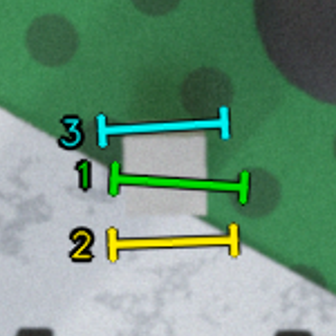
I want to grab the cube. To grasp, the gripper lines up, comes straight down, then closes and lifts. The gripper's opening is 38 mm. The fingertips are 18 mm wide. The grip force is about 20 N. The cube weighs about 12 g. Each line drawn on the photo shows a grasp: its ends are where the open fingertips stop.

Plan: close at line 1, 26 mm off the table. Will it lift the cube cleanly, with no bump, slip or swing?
No.
